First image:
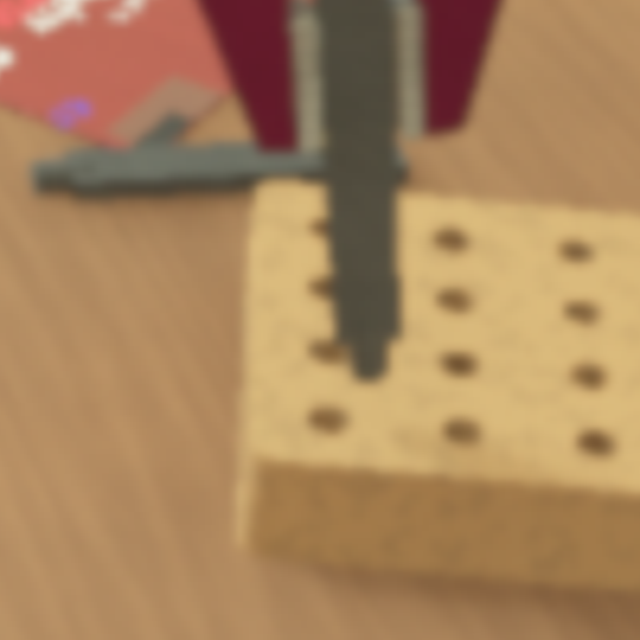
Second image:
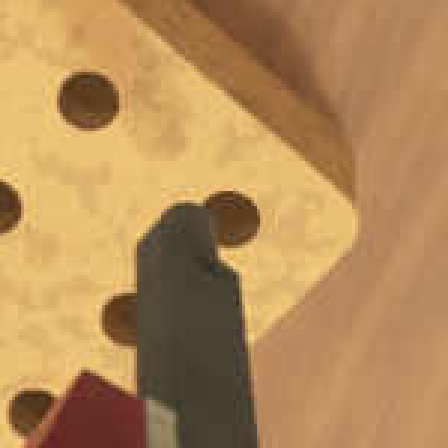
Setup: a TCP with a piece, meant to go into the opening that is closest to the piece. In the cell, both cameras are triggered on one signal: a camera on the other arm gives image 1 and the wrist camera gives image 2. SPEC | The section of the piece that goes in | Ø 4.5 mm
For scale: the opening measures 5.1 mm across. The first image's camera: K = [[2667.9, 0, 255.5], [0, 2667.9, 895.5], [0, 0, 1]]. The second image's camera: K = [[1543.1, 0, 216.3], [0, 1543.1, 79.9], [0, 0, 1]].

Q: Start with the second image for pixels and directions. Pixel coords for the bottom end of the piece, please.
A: (186, 226)
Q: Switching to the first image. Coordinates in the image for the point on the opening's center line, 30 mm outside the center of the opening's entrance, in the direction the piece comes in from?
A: (364, 181)
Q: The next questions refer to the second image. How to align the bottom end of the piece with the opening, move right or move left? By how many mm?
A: Right, 3.2 mm
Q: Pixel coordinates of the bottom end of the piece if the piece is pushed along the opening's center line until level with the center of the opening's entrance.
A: (193, 193)
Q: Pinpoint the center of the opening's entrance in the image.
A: (228, 219)
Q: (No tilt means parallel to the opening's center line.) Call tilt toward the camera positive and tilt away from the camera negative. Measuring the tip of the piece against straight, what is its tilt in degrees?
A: +6°
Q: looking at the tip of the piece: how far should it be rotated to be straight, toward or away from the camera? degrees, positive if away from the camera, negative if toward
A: +6°
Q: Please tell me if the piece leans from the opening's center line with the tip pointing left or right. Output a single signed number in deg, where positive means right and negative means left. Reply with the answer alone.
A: -8
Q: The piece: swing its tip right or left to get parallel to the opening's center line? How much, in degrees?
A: Right, 8°
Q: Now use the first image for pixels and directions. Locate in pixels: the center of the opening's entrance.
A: (329, 419)
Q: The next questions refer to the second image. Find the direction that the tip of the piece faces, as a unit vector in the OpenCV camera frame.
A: [-0.05, -0.43, 0.90]
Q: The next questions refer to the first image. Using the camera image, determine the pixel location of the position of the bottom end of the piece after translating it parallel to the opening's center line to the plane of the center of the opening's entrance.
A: (362, 421)
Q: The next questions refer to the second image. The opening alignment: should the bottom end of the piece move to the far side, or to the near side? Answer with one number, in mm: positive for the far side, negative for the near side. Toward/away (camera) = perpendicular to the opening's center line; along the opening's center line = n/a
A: 1.7
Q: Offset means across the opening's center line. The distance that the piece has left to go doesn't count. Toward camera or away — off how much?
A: 1.7 mm toward the camera.
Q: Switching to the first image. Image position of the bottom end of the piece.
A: (369, 372)
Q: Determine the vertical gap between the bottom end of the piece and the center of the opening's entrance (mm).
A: 6.5 mm
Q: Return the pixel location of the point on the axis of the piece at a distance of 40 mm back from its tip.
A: (353, 30)
